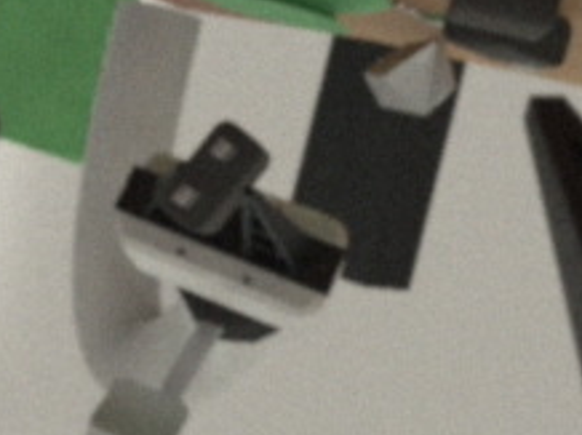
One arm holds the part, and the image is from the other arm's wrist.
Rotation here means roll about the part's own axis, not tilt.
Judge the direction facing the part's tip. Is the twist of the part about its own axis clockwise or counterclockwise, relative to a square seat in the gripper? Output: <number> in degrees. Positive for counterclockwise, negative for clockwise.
-18
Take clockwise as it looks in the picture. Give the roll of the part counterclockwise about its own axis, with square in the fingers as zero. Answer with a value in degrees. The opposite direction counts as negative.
-18
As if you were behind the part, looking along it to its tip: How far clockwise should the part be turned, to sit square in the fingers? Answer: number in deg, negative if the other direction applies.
18
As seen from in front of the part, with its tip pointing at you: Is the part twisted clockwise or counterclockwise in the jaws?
clockwise
